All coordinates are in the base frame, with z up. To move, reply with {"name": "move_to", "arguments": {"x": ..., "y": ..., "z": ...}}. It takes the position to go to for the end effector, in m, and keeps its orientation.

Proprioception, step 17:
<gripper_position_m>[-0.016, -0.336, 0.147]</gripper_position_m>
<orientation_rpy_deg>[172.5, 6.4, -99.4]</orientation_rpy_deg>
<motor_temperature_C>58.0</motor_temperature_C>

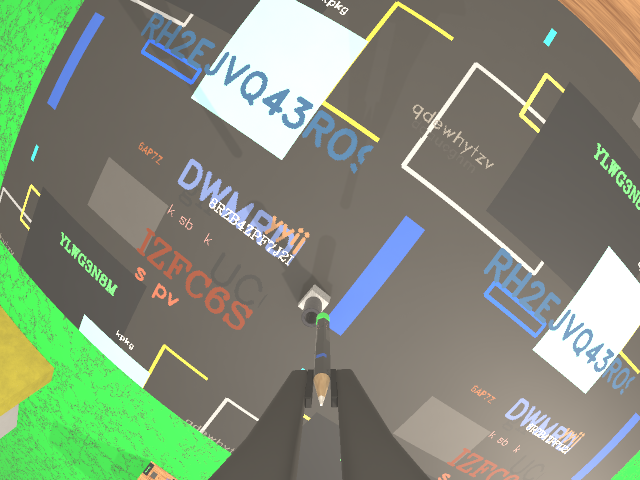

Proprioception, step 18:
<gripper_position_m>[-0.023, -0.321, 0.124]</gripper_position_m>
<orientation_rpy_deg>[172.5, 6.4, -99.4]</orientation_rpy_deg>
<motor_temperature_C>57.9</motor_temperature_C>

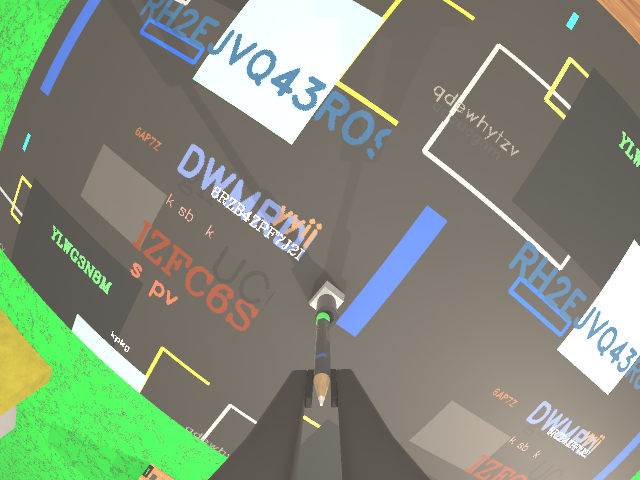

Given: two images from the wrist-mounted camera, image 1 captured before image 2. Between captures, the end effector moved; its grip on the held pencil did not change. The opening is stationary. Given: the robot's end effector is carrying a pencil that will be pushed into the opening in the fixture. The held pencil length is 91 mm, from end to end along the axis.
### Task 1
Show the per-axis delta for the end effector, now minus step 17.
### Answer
[-0.007, 0.015, -0.023]
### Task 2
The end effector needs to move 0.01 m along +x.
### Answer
{"name": "move_to", "arguments": {"x": -0.013, "y": -0.321, "z": 0.124}}
